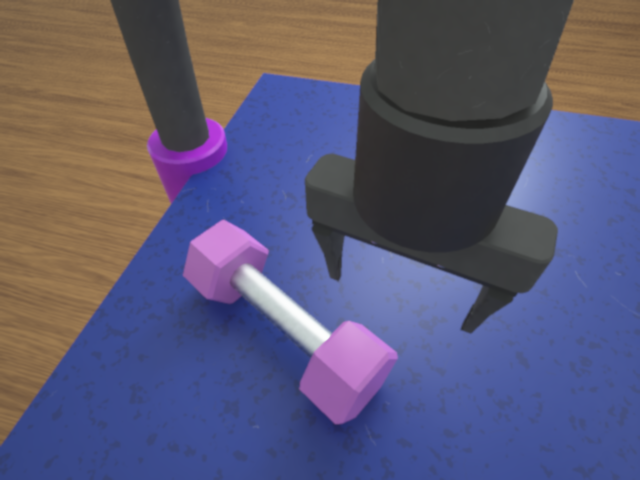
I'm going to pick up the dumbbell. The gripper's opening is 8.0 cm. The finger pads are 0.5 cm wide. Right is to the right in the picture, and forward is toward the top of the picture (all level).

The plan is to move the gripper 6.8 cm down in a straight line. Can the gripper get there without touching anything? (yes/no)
yes
